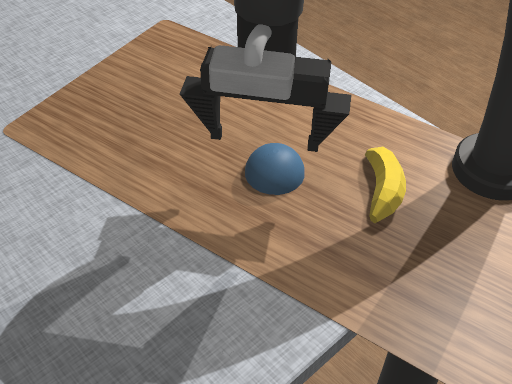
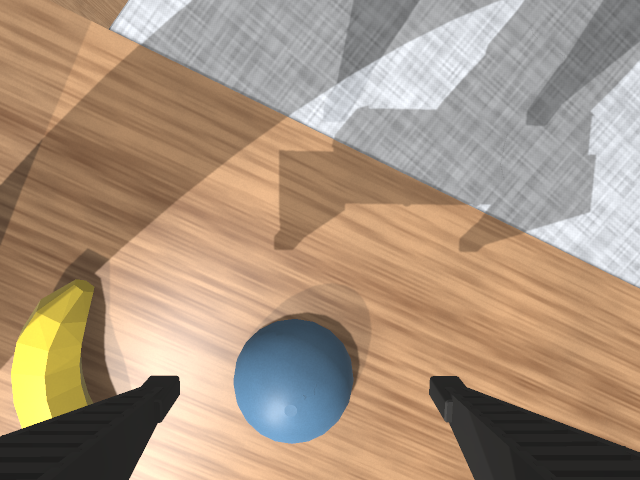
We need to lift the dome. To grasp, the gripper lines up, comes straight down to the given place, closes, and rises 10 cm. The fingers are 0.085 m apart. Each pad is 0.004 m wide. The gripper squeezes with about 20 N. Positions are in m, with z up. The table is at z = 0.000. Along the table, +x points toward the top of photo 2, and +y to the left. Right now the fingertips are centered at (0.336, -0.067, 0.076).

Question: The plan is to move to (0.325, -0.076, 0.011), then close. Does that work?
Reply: No
